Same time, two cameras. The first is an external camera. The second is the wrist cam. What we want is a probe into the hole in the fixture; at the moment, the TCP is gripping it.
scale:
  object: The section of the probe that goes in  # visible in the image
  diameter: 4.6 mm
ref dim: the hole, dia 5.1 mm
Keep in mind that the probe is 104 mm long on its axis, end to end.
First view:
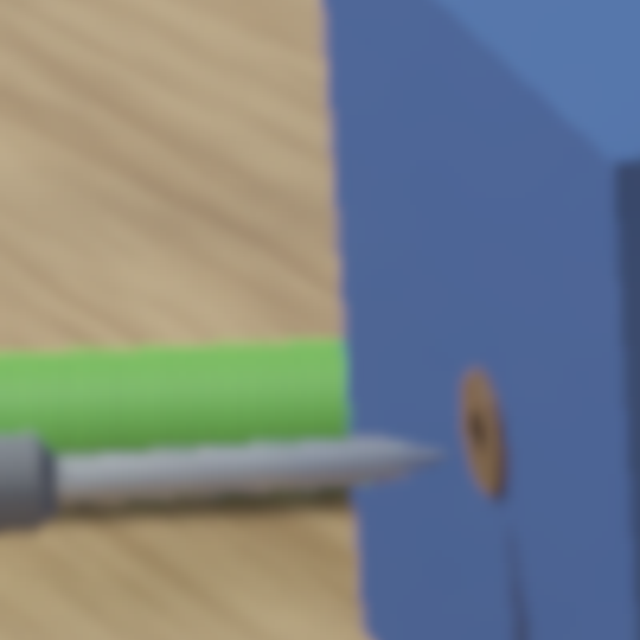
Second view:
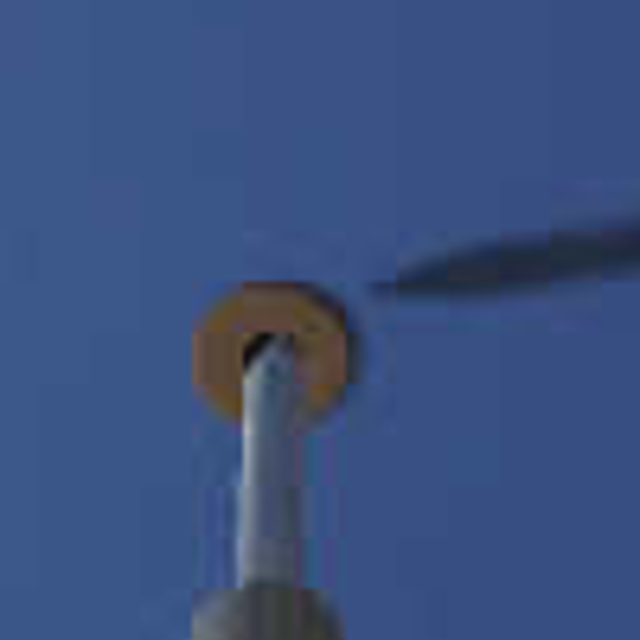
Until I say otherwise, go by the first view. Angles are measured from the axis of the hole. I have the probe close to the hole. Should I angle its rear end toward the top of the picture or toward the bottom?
Bottom

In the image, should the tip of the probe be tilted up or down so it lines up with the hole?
up

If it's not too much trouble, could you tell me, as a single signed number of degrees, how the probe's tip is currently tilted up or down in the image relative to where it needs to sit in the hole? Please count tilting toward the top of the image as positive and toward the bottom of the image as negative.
-6°

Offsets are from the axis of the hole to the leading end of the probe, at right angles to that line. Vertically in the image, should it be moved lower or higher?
Higher

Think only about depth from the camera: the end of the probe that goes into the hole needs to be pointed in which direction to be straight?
Away from the camera

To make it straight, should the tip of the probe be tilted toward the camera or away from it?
The tip should be tilted 6° away from the camera.

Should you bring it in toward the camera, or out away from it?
Out away from it
